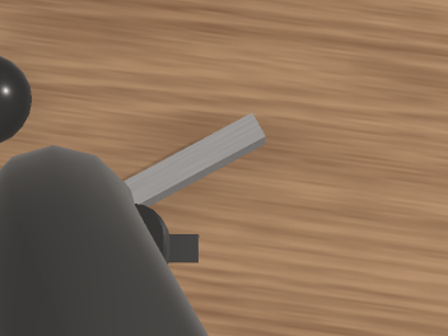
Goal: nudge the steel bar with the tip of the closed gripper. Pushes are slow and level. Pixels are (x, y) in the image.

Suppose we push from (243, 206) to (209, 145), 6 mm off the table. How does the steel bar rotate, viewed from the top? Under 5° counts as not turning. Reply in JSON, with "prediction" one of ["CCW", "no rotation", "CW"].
{"prediction": "CCW"}
